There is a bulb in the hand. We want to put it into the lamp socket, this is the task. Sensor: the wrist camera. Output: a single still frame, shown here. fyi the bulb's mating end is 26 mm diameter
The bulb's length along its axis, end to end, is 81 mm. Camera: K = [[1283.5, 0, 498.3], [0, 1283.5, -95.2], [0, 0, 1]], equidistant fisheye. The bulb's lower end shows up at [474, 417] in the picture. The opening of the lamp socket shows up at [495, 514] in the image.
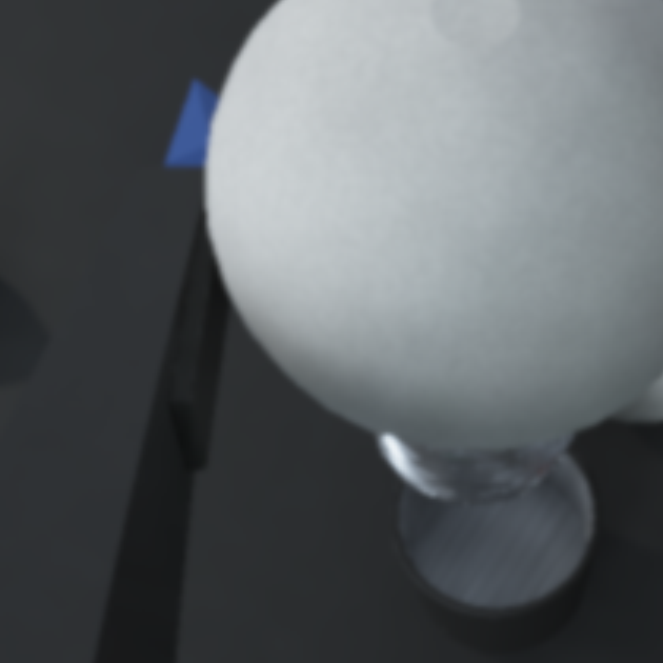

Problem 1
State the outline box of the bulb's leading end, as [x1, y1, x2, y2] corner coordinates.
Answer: [383, 337, 566, 501]
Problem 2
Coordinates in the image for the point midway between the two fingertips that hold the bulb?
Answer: [472, 189]
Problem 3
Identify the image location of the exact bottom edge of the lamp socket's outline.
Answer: [495, 607]
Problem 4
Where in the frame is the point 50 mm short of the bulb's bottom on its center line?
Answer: [474, 218]
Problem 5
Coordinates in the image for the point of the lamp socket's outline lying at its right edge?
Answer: [592, 513]
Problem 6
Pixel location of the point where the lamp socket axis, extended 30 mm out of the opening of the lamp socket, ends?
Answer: [490, 460]
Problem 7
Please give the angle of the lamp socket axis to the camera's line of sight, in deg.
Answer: 13°
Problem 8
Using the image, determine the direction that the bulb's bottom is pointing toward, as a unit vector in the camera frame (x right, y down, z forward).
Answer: [-0.02, 0.71, 0.70]
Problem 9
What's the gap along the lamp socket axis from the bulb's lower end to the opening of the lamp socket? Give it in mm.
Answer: Hard to tell from nearly end-on: probably 11 to 30 mm. A look from the side would help.
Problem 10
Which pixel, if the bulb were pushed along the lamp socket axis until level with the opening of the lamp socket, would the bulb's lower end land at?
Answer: [479, 453]
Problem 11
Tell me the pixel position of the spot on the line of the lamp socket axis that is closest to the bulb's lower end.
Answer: [492, 484]
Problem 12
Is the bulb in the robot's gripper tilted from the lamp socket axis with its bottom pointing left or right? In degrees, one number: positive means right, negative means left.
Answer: -2
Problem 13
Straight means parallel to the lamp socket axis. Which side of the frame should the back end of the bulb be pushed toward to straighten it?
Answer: Left
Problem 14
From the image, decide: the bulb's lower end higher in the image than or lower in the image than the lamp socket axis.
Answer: Higher
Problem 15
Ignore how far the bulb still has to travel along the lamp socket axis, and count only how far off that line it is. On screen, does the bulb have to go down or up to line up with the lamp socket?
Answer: Down
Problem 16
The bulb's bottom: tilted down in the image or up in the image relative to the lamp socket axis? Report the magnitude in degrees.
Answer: Down, 6°
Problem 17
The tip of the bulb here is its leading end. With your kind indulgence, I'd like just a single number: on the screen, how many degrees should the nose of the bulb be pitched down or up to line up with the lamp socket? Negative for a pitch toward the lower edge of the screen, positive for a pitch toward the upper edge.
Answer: +6°
